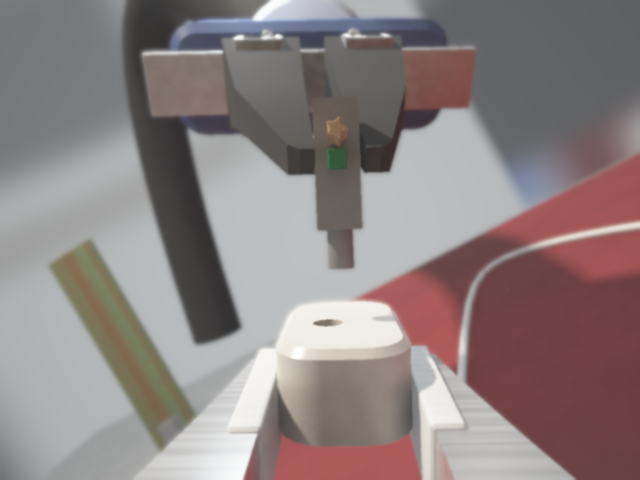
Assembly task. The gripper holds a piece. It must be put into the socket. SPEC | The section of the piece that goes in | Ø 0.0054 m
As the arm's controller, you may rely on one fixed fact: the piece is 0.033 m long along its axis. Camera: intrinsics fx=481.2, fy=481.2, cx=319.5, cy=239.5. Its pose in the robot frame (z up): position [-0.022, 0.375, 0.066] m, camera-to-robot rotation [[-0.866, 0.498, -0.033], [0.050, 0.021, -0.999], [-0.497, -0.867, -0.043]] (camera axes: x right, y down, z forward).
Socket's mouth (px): [327, 322]
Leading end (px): [341, 268]
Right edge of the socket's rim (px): [343, 322]
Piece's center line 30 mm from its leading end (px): [335, 122]
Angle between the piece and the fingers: 64.8 degrees
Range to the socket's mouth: 9.8 cm
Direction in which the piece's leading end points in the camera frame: [0.04, 1.00, 0.01]
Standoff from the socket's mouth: 10.5 mm
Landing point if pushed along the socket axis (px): [342, 318]
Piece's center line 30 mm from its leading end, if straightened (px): [336, 120]

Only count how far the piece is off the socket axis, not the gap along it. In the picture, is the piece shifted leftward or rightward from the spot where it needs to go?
It's shifted rightward.

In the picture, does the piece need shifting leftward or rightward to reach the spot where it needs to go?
It needs shifting leftward.

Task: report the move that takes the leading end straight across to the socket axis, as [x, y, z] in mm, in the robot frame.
[3.0, 2.8, 1.4]

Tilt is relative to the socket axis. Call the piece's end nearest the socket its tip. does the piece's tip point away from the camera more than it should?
no

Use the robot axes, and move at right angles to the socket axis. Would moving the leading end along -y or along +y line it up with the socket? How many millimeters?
+y, 2.8 mm

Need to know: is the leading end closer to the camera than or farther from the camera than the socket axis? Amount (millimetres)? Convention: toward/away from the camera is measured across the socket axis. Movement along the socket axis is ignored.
Farther, 3.0 mm

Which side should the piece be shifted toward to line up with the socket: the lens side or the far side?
the lens side

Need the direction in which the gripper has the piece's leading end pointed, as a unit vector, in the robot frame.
[0.46, 0.02, -0.89]
